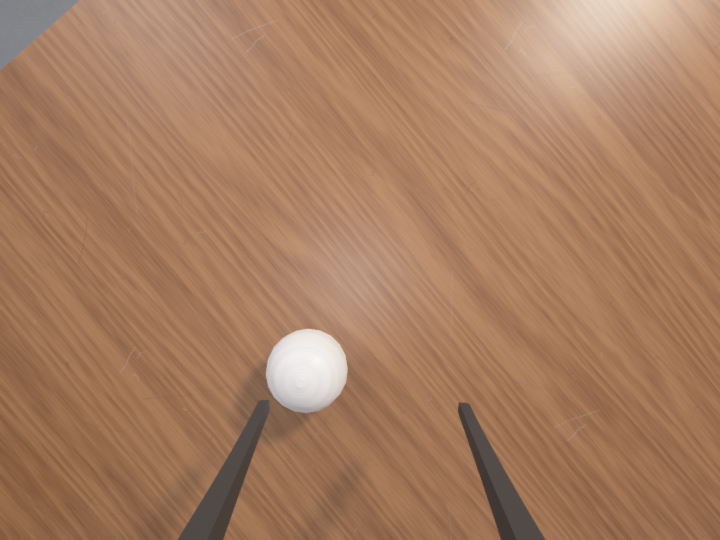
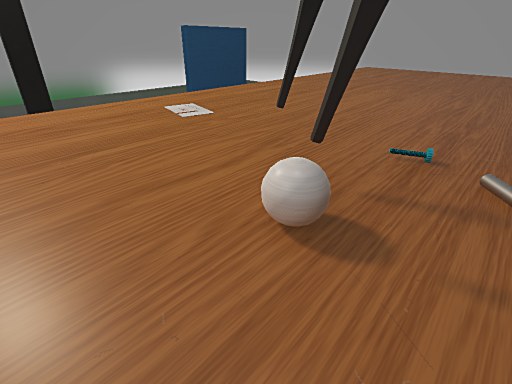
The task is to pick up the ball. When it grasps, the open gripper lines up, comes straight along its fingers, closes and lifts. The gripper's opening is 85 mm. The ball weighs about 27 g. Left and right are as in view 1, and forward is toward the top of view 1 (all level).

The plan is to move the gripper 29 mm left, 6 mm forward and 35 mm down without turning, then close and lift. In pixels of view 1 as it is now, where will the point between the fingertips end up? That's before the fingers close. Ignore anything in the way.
(311, 369)

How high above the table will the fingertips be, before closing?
24 mm

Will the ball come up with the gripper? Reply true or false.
true

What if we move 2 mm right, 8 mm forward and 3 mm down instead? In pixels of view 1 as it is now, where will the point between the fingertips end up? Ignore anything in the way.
(367, 385)

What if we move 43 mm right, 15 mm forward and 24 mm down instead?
(446, 359)

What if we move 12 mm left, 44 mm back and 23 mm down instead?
(339, 471)

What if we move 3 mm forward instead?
(363, 399)

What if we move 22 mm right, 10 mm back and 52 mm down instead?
(401, 388)

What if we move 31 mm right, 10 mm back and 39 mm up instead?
(453, 479)

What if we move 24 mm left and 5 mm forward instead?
(309, 393)

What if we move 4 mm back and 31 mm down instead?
(363, 390)
